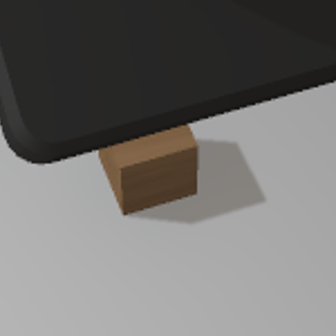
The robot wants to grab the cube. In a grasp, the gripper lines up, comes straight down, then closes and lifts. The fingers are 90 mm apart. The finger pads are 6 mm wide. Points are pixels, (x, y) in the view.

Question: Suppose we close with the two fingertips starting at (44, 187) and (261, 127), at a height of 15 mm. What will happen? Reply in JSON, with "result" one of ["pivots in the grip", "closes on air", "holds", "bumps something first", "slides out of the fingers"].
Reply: {"result": "holds"}
